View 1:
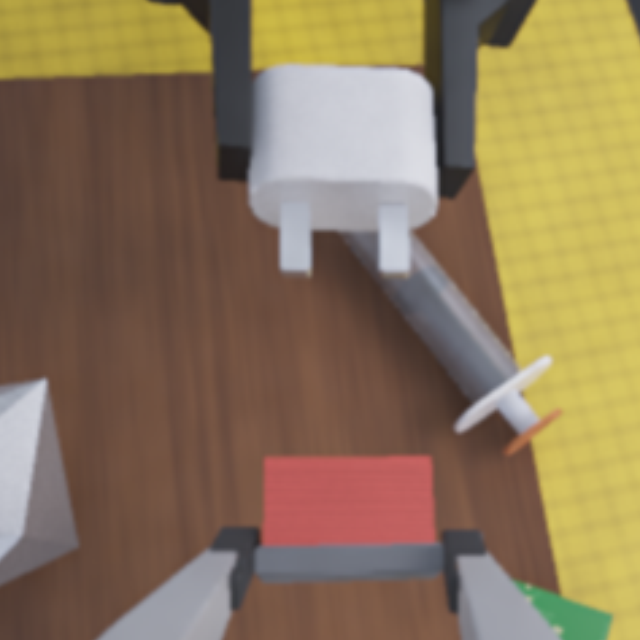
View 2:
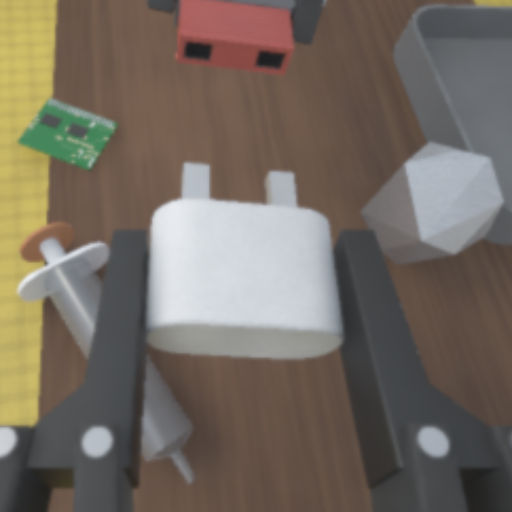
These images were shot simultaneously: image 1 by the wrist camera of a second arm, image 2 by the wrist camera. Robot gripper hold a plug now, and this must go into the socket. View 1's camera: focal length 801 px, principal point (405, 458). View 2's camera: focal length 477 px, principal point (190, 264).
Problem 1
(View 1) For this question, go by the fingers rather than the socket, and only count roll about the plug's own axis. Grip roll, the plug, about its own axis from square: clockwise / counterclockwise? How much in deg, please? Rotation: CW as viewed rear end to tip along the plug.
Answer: 7° clockwise
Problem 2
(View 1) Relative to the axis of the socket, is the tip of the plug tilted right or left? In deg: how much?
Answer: 0°
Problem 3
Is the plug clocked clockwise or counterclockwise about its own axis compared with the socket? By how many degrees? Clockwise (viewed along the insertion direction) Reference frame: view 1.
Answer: 0°
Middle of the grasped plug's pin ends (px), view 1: (345, 274)
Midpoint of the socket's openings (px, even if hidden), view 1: (348, 463)
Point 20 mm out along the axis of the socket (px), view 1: (346, 372)
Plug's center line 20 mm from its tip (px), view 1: (344, 194)
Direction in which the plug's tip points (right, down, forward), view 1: [0.04, 0.97, -0.25]
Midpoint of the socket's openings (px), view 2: (234, 55)
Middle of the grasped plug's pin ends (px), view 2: (237, 171)
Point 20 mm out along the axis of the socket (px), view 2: (236, 104)
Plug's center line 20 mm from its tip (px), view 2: (240, 238)
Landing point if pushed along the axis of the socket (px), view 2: (233, 56)
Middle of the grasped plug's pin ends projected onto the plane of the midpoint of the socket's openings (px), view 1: (348, 463)
